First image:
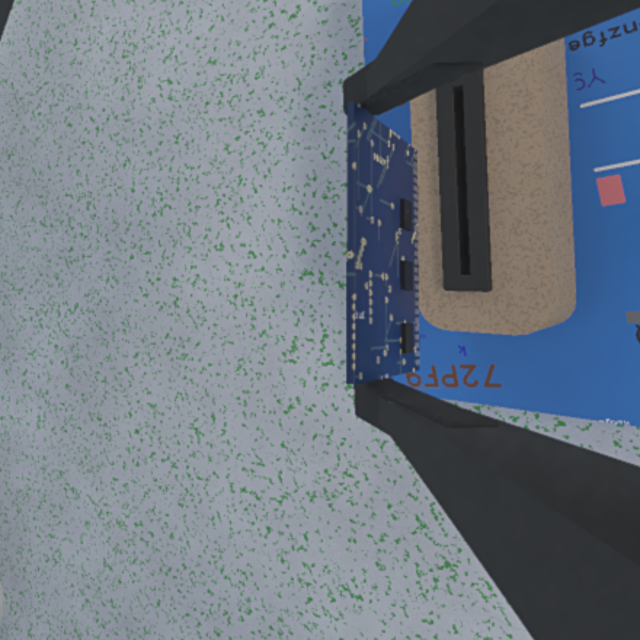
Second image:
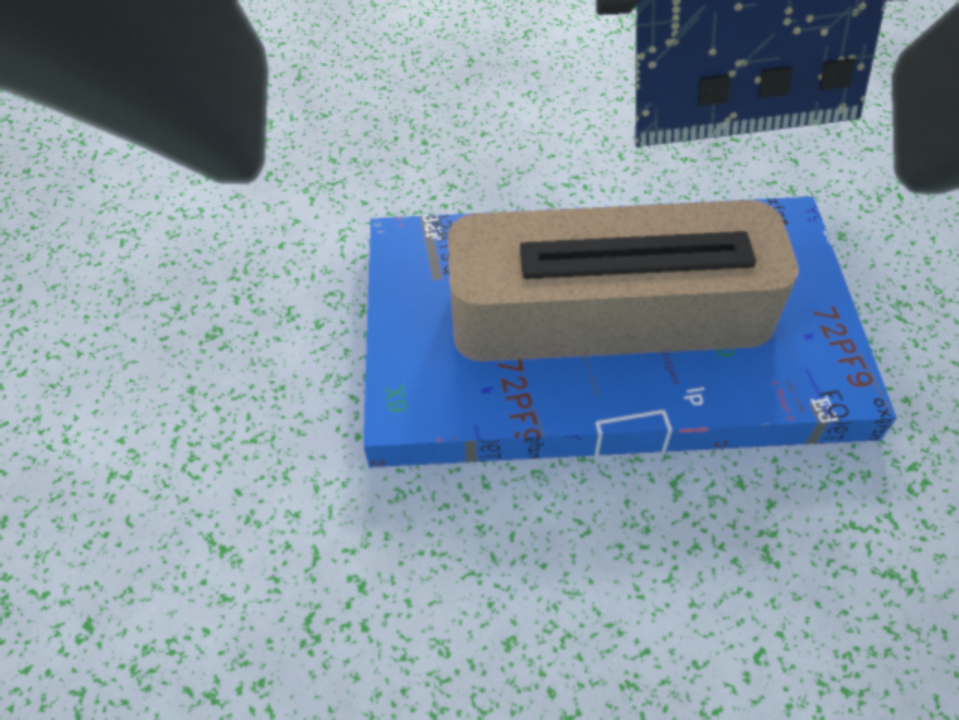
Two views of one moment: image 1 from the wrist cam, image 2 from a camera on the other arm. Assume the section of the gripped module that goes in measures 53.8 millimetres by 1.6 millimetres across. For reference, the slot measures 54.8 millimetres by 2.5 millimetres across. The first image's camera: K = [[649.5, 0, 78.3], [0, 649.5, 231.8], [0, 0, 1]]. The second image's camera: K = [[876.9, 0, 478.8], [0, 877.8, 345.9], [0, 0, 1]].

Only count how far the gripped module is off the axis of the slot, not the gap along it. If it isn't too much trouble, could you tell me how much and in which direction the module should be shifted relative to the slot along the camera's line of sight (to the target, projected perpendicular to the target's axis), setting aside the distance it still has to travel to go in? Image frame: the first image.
4.6 mm away from the camera
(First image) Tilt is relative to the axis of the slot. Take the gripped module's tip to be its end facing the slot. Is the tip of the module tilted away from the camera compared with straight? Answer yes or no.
yes
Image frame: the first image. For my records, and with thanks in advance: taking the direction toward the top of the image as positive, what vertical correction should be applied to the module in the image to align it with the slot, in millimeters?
+21.6 mm
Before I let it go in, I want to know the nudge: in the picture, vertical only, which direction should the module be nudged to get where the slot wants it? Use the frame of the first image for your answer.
Up
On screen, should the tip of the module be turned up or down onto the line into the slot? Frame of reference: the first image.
up
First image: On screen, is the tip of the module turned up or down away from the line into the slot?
down
